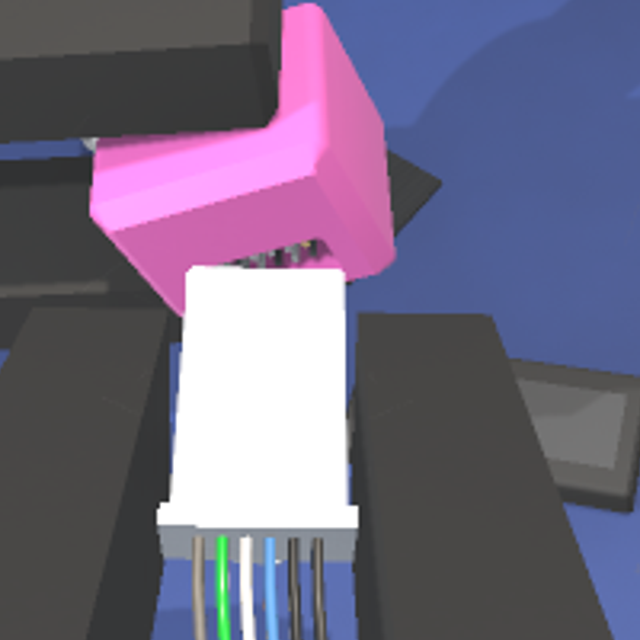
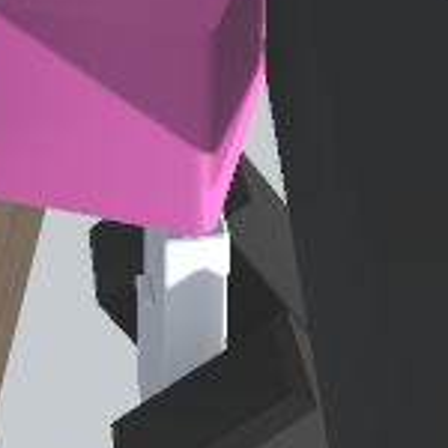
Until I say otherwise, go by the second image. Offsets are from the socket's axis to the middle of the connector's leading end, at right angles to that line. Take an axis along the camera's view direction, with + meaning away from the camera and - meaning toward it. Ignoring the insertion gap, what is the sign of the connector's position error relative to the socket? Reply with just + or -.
+

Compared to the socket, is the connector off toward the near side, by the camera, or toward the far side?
Toward the far side, 1 mm.

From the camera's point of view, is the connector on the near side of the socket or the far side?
The far side.

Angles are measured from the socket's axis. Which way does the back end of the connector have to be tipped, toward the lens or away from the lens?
Away from the lens

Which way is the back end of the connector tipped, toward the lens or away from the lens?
Toward the lens

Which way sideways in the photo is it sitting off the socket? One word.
right

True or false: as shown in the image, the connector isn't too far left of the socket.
True
